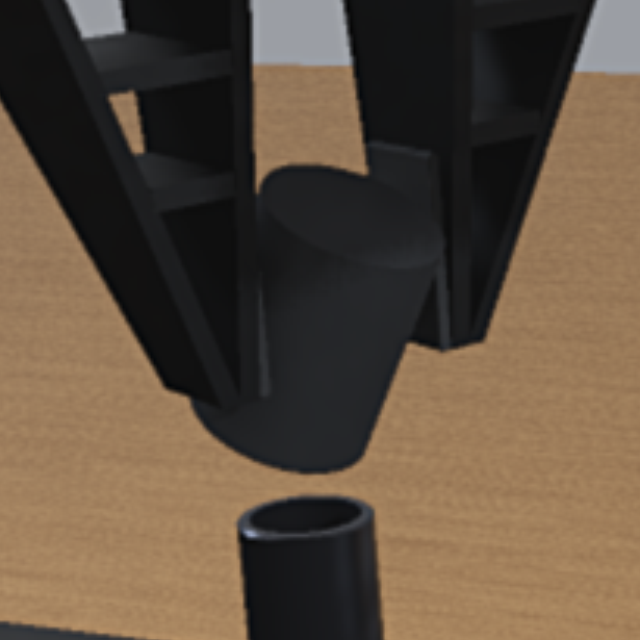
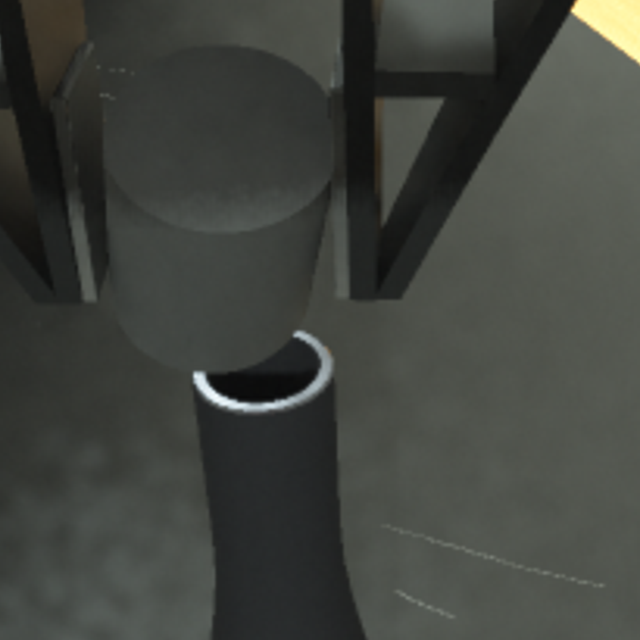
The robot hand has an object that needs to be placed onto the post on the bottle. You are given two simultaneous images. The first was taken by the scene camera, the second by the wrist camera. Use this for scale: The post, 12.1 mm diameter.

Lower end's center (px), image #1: [278, 421]
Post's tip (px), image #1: [305, 515]
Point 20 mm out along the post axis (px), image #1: [286, 291]
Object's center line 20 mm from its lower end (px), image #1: [350, 221]
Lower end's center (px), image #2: [210, 287]
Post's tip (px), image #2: [262, 366]
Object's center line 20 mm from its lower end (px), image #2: [222, 139]
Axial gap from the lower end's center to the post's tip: 10 mm
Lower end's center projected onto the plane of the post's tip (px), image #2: [220, 382]
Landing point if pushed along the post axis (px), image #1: [287, 529]
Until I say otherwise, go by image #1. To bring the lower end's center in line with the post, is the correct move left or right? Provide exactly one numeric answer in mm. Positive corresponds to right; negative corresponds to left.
2
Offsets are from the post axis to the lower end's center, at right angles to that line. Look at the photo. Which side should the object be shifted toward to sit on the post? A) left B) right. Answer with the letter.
B
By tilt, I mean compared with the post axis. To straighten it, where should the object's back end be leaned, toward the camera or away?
It should be leaned away from the camera.
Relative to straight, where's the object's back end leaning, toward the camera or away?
It's leaning toward the camera.
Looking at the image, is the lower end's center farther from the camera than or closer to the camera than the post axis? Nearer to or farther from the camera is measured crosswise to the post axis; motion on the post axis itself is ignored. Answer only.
Closer
